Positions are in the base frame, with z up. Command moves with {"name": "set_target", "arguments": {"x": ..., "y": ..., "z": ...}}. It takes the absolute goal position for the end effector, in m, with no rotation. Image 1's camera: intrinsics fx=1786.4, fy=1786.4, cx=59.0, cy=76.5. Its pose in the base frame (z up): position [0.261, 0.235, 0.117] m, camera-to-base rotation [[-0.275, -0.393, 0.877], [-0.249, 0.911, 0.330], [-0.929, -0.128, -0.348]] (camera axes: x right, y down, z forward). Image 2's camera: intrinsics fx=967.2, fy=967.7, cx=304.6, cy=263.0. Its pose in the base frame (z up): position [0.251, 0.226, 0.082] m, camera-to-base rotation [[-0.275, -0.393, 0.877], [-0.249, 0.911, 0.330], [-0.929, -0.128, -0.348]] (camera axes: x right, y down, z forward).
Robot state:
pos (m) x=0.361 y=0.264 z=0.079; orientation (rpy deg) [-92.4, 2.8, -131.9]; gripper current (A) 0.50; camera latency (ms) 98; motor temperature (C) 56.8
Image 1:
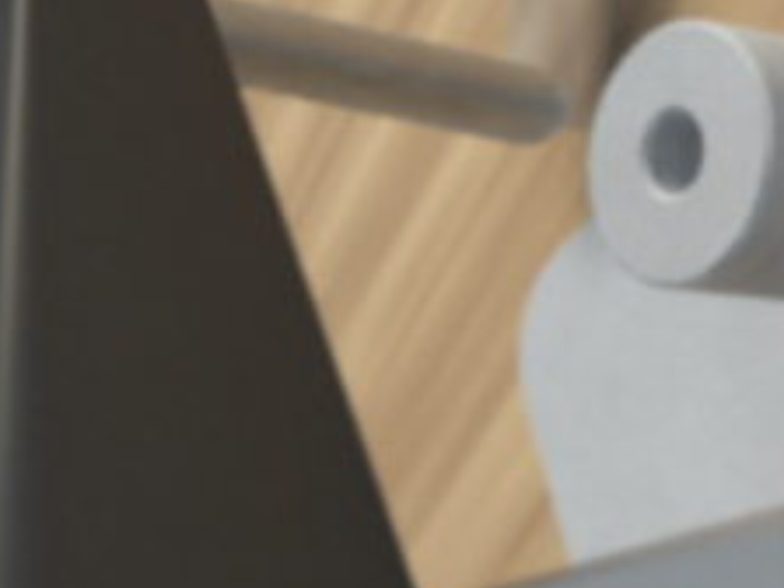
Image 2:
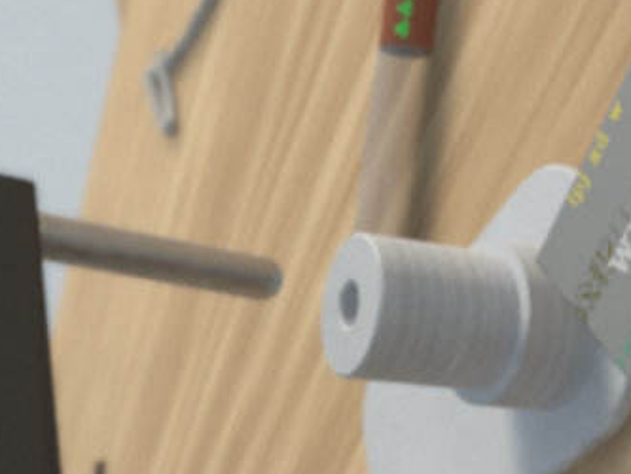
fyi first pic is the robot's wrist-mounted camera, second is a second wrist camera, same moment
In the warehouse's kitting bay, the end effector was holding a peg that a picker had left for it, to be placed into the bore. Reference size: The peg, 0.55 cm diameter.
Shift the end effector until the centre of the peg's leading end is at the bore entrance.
{"name": "set_target", "arguments": {"x": 0.360, "y": 0.265, "z": 0.070}}

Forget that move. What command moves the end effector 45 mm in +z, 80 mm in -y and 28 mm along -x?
{"name": "set_target", "arguments": {"x": 0.333, "y": 0.184, "z": 0.124}}
